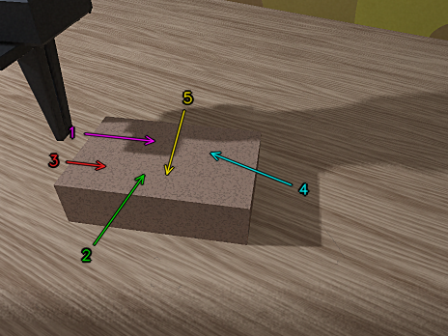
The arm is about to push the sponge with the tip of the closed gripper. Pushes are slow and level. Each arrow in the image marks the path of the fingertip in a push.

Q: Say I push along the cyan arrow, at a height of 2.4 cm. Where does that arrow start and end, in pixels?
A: From (291, 185) to (211, 153)

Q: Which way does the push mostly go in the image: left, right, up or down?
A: left

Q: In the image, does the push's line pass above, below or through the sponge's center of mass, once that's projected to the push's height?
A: Above it

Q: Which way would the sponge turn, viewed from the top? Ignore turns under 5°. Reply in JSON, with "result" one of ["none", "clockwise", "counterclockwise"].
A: {"result": "counterclockwise"}
